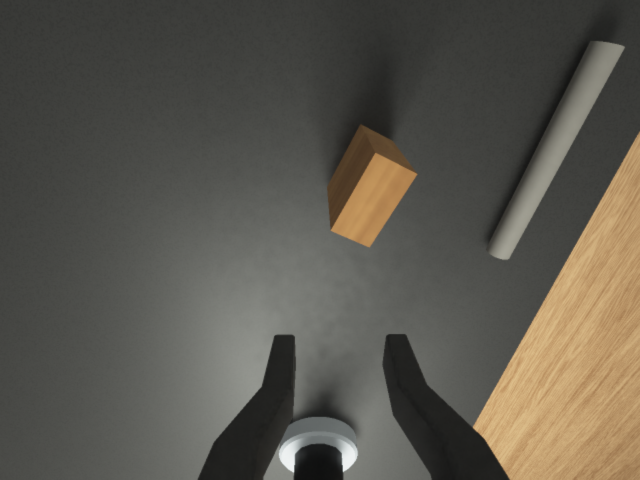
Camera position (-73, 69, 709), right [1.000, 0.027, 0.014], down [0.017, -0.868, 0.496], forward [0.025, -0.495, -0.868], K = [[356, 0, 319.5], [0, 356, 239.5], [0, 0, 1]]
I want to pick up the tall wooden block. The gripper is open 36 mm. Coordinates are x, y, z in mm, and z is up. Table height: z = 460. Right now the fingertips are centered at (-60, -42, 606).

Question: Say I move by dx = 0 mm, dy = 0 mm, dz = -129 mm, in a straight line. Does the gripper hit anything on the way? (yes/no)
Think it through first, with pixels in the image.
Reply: Path of the gripper's tip: (339, 351) to (328, 213)
Height above the table: 146 mm to 17 mm
After 79 mm, a finger hits the tall wooden block at (365, 237).
Answer: yes

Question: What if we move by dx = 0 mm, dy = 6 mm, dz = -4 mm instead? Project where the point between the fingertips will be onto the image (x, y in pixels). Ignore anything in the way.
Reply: (340, 333)

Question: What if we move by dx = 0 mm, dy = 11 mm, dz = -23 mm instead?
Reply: (338, 295)

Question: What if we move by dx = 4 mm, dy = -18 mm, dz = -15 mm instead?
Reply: (343, 353)

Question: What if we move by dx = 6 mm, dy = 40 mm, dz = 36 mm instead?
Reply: (378, 347)

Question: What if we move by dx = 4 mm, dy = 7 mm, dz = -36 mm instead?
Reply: (344, 284)

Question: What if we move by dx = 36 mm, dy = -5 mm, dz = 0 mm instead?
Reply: (425, 361)

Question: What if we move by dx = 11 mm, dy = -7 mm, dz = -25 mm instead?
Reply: (357, 321)
